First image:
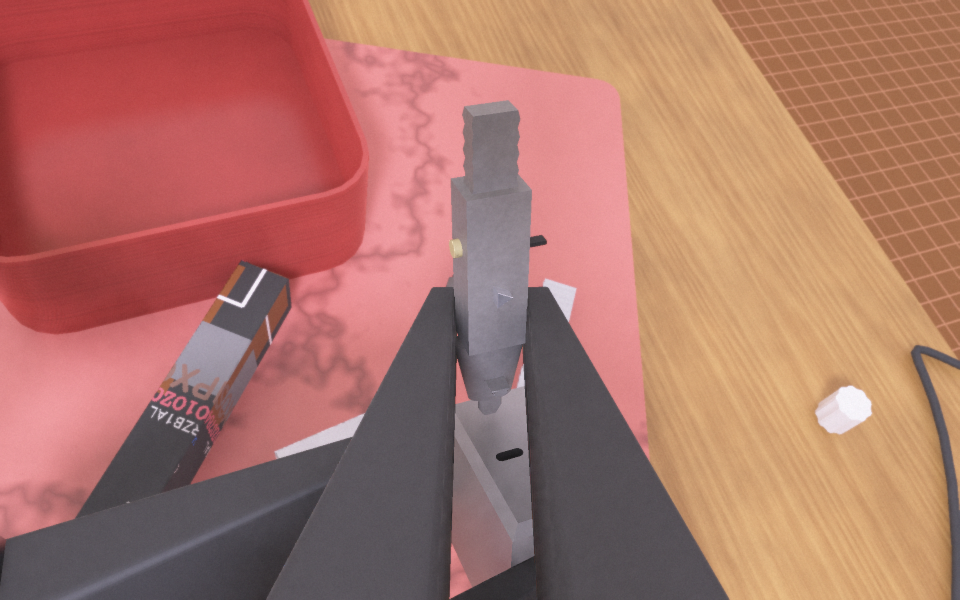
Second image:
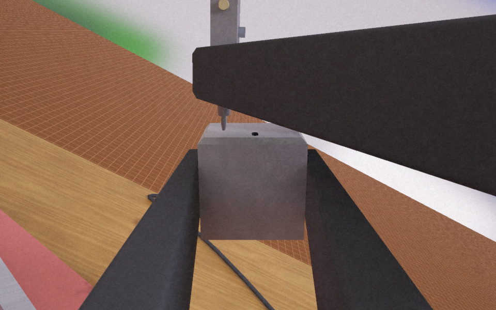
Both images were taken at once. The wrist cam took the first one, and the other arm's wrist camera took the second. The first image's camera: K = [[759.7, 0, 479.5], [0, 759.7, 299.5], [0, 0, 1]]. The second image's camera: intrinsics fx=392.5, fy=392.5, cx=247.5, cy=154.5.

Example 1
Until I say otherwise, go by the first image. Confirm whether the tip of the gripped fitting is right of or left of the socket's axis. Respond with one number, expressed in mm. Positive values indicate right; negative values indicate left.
-4.0
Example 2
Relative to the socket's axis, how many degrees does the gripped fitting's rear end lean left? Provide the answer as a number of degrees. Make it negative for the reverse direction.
1
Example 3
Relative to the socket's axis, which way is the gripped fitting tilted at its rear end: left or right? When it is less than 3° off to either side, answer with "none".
none
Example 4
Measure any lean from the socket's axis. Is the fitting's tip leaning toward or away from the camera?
It's leaning away from the camera.
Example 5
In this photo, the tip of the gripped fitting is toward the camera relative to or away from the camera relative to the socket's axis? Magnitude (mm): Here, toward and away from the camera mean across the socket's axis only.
Away, 9.4 mm
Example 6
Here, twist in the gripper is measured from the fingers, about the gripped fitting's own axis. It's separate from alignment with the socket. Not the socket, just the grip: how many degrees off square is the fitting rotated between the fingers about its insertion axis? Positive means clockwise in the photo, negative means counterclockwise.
-19°
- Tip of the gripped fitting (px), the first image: (489, 412)
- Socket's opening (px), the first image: (509, 454)
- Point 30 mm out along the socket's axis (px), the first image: (516, 318)
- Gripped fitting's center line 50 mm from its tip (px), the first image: (490, 174)
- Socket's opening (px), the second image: (254, 133)
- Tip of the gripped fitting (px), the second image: (223, 129)
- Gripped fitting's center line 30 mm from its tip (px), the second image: (225, 34)
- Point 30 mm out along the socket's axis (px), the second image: (255, 38)
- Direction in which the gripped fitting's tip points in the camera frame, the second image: [-0.03, 0.95, 0.30]
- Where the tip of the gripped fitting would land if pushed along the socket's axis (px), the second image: (223, 133)
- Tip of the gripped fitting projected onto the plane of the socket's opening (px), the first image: (489, 418)
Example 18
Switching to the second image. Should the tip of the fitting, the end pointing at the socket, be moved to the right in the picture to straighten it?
Yes
